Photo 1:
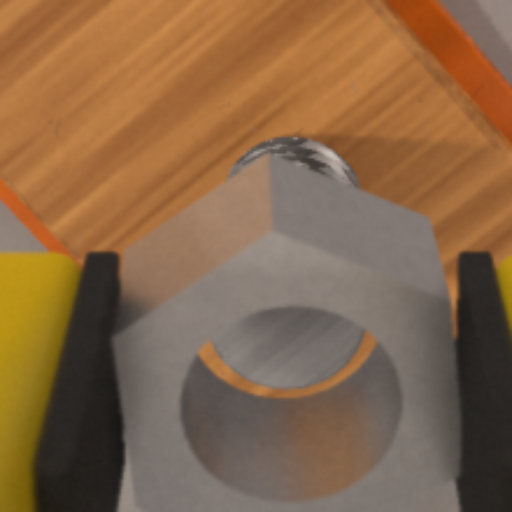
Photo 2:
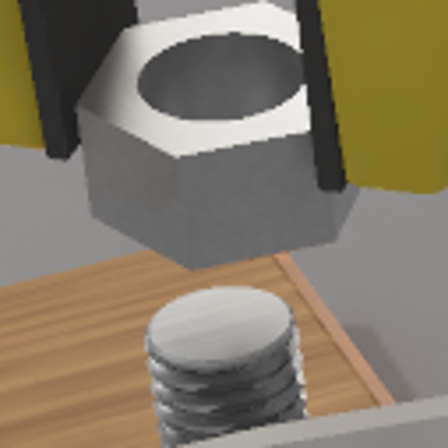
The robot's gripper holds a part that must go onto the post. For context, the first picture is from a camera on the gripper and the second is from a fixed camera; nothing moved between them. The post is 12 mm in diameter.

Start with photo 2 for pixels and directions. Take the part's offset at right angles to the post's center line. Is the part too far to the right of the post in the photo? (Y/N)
Y
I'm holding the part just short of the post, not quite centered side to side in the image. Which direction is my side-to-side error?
Rightward.
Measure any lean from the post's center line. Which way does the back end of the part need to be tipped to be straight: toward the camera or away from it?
The back end needs to be tipped away from the camera.
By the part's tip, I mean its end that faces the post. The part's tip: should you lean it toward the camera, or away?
toward
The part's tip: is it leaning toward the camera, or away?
away
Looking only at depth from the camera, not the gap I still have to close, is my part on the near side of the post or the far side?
It's on the far side.
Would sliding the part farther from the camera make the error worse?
Yes
